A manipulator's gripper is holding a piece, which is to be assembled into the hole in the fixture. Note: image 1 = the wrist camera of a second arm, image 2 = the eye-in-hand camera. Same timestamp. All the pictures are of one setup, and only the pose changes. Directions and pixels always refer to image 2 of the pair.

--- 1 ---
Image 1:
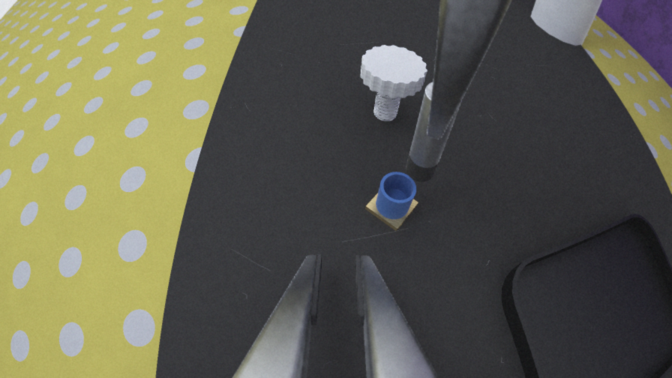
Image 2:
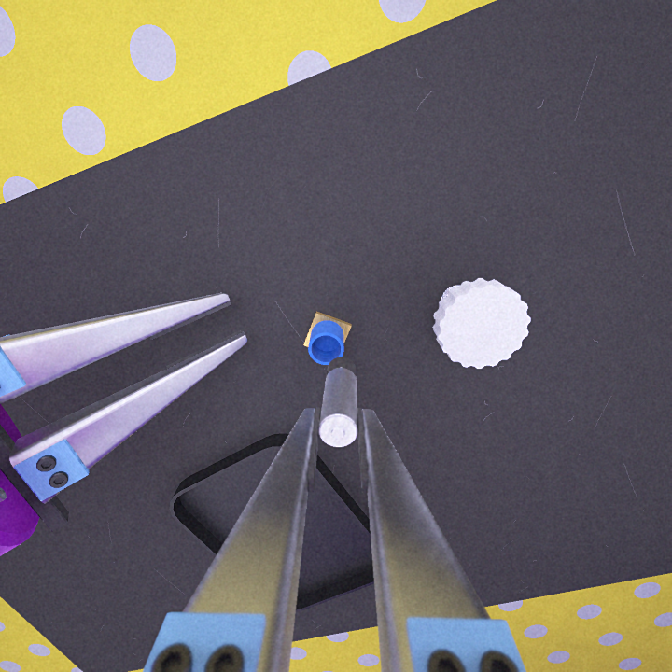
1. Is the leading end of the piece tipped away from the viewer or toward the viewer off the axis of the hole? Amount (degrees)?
1.9° away
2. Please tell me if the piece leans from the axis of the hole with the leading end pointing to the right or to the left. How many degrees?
1.6° right

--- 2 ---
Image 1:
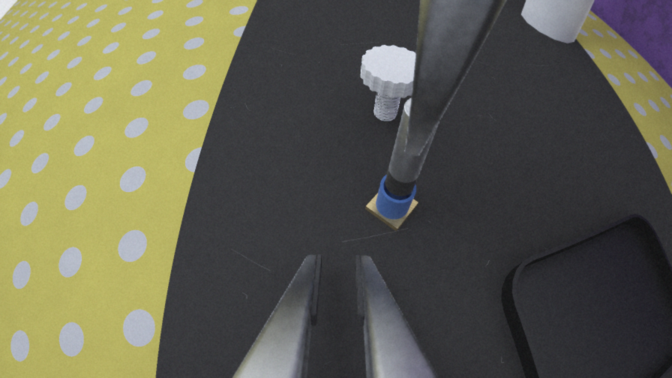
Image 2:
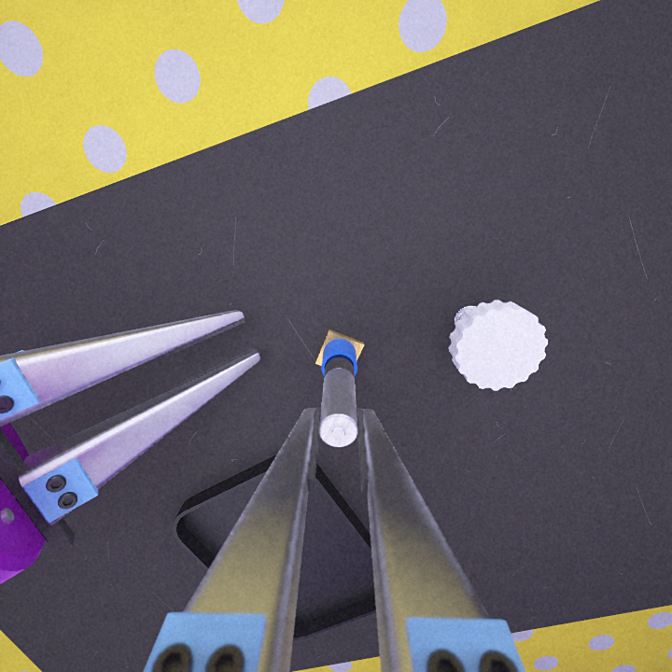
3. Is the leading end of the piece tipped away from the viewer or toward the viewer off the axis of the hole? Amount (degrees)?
0.0°
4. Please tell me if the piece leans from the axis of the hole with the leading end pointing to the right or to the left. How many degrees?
0.0°

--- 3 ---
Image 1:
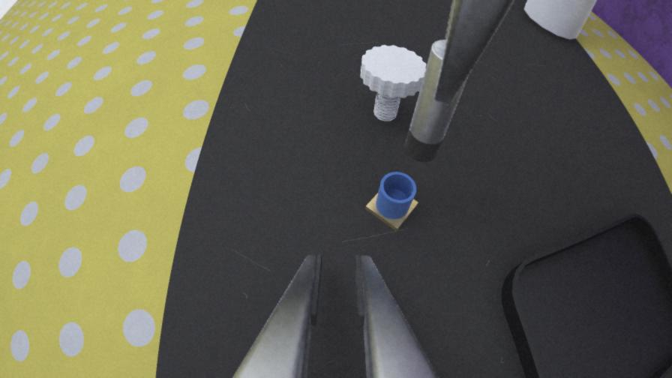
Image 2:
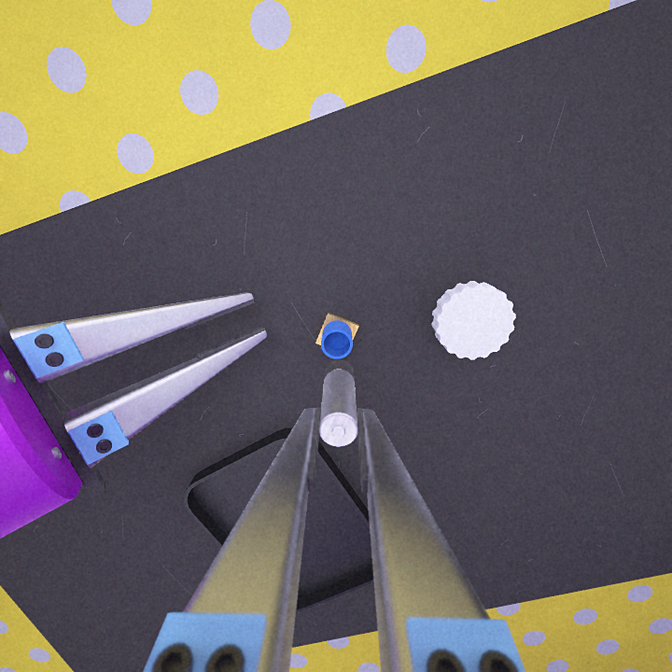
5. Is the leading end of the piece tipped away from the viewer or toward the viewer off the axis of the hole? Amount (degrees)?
0.1° toward
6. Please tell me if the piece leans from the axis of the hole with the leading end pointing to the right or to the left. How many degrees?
0.0°

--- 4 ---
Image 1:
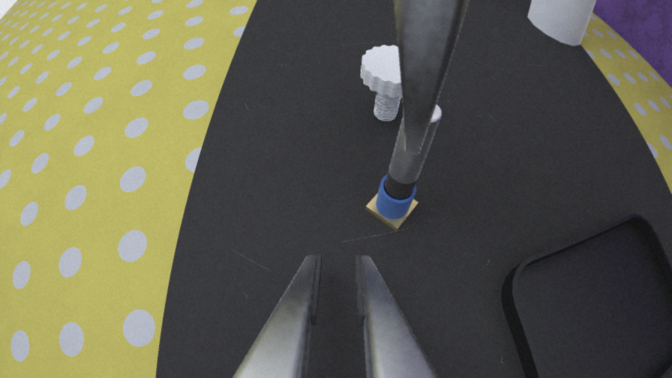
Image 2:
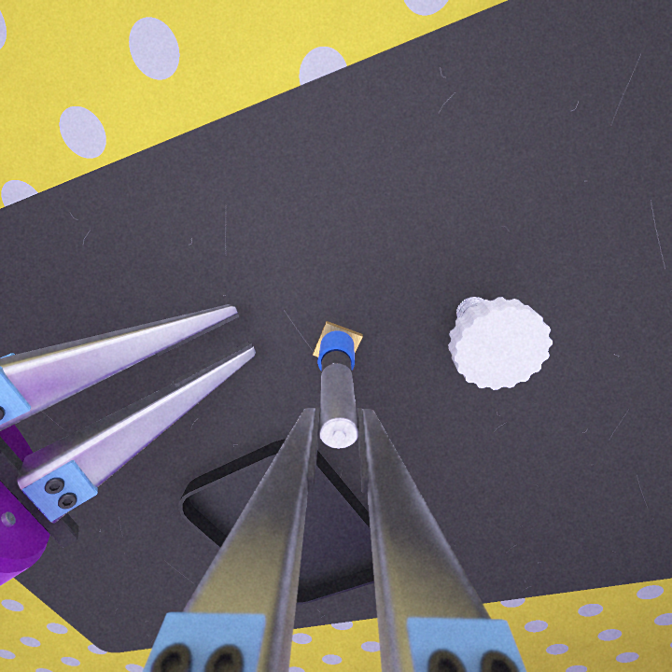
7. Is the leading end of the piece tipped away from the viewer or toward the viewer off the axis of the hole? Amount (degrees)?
0.0°
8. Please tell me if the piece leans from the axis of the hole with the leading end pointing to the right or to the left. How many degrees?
3.3° left

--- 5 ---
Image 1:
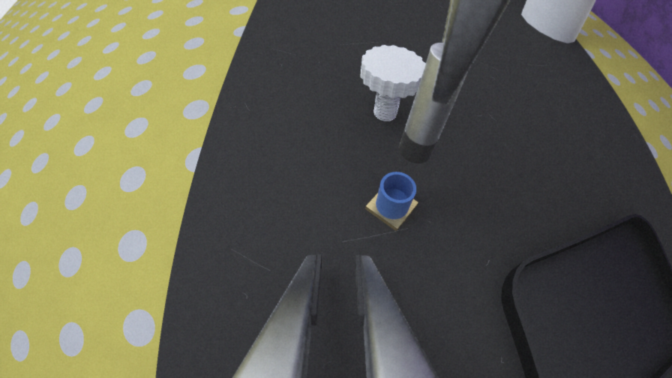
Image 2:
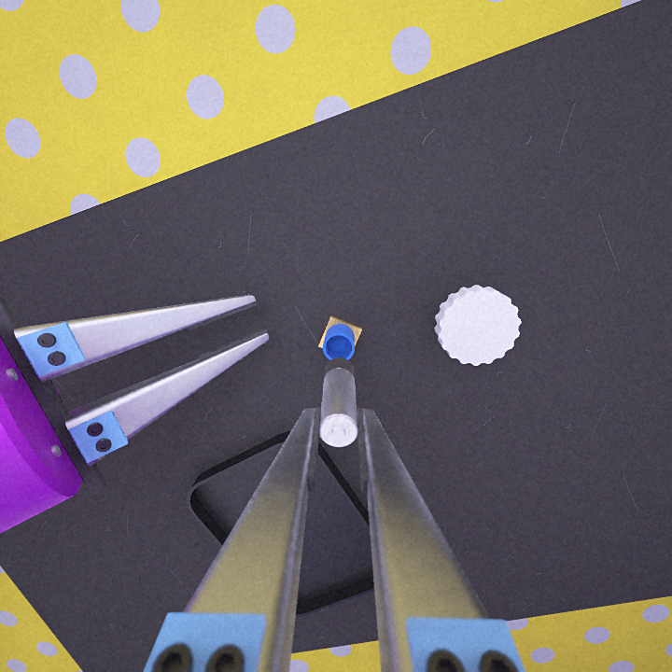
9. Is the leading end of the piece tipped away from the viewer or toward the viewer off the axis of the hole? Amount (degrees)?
2.2° toward
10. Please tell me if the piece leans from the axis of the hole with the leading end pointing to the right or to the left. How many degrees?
2.6° left
